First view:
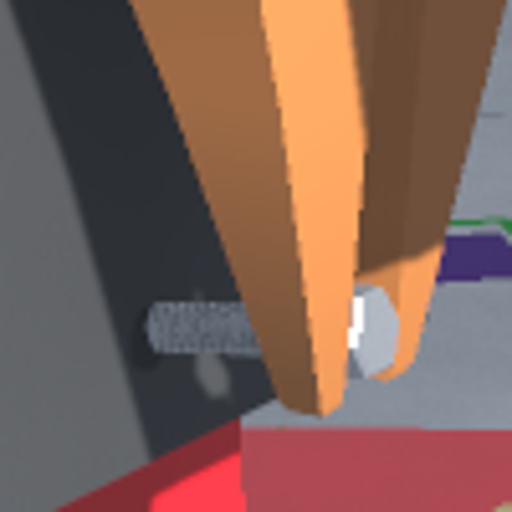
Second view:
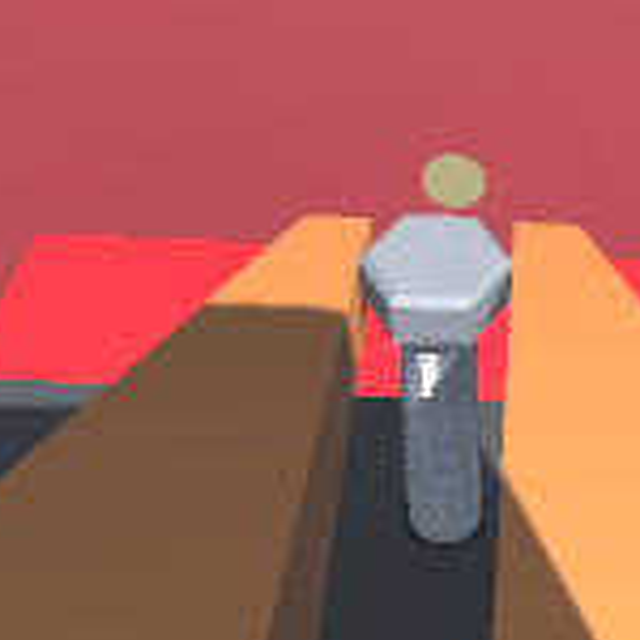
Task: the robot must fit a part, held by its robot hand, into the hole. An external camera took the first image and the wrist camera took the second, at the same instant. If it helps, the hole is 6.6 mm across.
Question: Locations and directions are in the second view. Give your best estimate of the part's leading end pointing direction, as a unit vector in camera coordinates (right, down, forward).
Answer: [-0.01, 0.72, 0.70]

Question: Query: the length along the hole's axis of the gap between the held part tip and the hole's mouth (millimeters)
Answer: 1.5 mm

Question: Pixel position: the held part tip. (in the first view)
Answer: (159, 326)

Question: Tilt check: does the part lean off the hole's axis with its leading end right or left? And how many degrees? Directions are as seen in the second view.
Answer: Right, 1.1°

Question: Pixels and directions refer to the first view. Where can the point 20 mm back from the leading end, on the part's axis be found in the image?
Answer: (339, 331)

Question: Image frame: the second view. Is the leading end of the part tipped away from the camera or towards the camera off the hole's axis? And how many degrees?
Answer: Away, 6.8°

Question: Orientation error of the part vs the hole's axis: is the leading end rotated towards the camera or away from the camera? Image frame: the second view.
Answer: Away

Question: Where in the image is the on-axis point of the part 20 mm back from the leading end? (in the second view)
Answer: (436, 308)

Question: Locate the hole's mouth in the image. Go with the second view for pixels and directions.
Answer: (443, 513)

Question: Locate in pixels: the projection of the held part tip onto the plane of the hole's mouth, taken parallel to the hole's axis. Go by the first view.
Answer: (146, 324)

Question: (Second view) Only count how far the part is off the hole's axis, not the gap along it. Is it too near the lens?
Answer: Yes

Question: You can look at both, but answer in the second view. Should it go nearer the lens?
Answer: No

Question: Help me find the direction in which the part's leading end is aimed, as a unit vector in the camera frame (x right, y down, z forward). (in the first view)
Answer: [-0.82, 0.03, 0.57]

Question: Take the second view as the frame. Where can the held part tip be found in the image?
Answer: (445, 515)

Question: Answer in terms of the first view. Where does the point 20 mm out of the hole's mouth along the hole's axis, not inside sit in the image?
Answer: (328, 370)

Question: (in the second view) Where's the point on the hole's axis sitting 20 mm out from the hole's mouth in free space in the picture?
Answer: (441, 286)

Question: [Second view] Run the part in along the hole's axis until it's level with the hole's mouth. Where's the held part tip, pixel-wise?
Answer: (445, 530)

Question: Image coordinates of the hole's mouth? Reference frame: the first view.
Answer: (148, 339)
